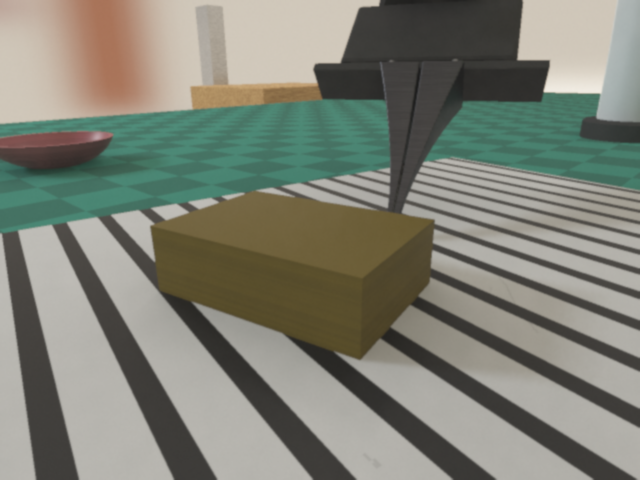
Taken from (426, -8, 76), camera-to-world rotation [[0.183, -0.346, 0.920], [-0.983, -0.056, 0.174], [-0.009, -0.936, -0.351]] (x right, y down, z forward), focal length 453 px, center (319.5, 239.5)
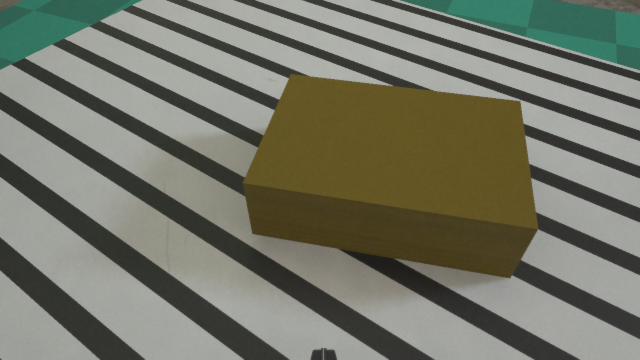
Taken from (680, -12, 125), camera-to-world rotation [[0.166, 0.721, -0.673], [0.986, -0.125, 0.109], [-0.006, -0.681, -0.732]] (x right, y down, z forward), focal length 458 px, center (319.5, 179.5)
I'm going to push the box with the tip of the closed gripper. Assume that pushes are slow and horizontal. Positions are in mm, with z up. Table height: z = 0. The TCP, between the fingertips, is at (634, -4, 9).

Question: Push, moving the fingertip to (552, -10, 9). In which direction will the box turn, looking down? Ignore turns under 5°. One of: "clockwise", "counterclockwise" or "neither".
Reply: clockwise

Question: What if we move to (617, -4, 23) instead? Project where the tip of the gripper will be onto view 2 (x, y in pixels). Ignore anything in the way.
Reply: (312, 267)

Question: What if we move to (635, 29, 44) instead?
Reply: (478, 261)

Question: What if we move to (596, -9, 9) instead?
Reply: (286, 235)

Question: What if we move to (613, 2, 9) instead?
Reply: (329, 280)

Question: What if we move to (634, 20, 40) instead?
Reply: (436, 277)
